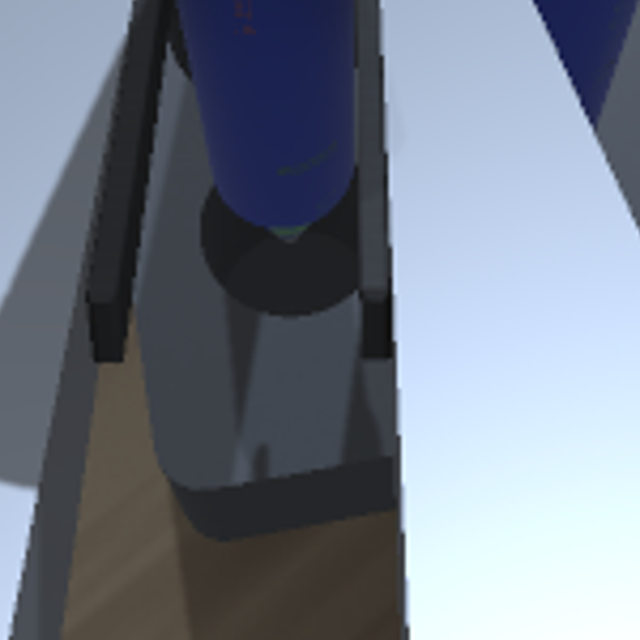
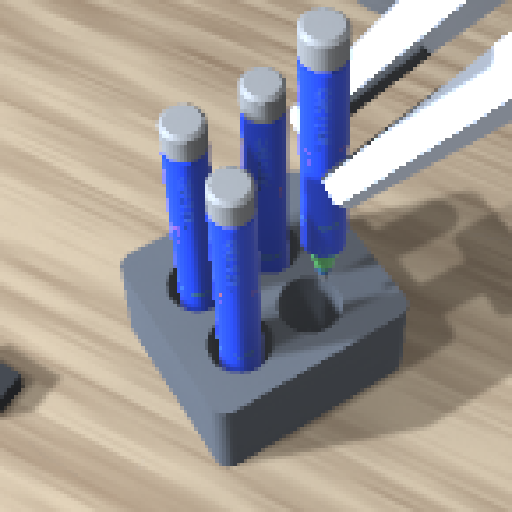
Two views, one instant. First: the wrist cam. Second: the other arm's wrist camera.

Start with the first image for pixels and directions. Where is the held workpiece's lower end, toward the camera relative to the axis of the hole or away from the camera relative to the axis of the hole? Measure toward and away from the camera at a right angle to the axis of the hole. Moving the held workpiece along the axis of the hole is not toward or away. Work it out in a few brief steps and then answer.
The first image: bottom at (290, 237), hole at (291, 227)
The second image: bottom at (324, 279), hole at (310, 304)
Let g be the gap along the axis, d the offset away from the first image's camera, and s the offset to the right in the first image
s ≈ -0.2 mm
In the first image it looks -0.8 mm out along the axis: 0.31 g + 0.95 d = -0.8
In the second image it looks 5.8 mm out along the axis: 0.52 g - 0.42 d + 0.75 s = 5.8
Solving: g = 8.5 mm, d = -3.6 mm
=> Toward
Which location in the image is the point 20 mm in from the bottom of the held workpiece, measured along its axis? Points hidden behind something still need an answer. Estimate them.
(281, 149)
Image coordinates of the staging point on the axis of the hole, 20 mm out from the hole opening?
(283, 147)
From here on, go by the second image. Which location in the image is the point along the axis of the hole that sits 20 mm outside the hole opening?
(310, 259)
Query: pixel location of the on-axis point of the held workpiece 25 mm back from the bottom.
(324, 220)
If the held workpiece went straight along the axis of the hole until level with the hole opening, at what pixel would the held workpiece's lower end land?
(323, 298)
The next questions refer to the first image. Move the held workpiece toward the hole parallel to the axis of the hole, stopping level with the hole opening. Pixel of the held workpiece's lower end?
(293, 268)
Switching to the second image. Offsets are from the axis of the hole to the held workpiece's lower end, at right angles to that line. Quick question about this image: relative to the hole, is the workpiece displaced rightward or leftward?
It's displaced rightward.
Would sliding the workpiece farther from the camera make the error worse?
Yes
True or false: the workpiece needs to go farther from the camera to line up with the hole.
False
